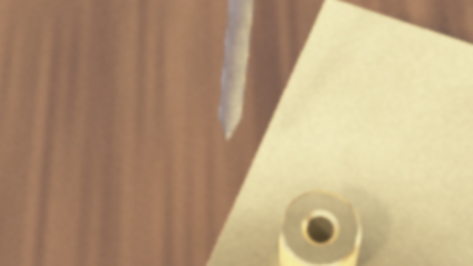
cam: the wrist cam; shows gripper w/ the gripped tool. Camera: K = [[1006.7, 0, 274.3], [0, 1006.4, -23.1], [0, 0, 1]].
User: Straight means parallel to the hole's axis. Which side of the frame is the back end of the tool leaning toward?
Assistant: Right
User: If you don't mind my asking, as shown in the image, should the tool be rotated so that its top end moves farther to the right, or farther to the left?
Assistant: Its top end should move 7° farther to the left.
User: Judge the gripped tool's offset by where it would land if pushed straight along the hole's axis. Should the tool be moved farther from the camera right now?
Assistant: No
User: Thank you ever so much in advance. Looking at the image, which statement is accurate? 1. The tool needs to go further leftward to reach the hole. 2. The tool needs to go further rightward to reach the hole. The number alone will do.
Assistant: 2
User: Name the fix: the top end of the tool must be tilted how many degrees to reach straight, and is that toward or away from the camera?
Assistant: 19 degrees toward the camera
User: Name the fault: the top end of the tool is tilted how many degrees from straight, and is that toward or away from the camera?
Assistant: 19 degrees away from the camera
